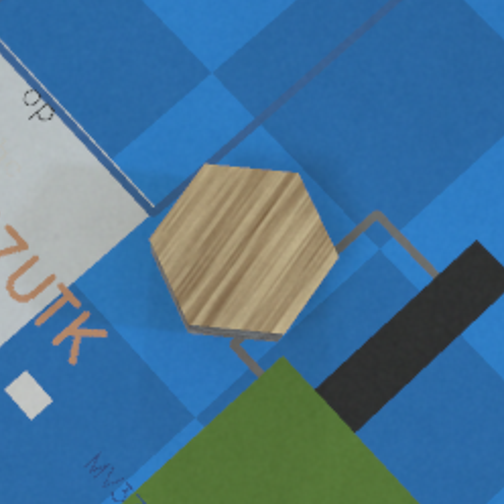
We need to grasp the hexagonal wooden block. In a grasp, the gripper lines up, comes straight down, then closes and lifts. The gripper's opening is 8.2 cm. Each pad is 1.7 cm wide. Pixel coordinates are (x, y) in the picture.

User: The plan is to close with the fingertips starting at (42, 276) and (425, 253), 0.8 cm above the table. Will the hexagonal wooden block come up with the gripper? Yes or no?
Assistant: Yes
